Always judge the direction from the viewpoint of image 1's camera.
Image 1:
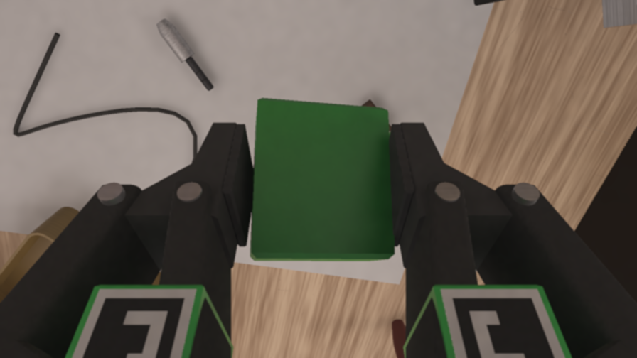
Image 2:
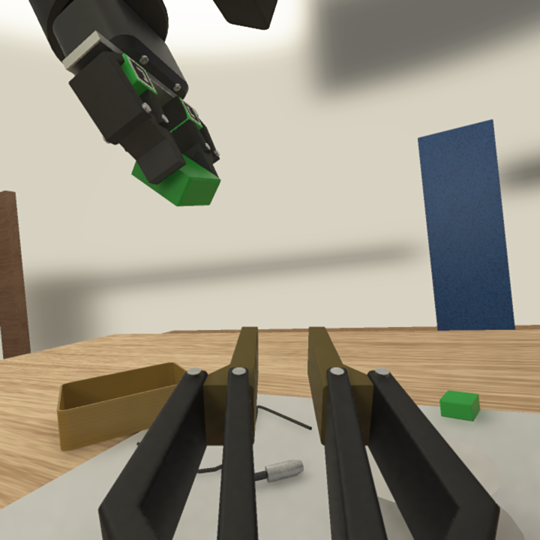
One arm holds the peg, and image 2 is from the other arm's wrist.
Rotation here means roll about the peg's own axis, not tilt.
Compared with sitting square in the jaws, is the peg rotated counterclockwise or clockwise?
Clockwise
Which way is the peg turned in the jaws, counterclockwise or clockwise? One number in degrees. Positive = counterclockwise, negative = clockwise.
-11
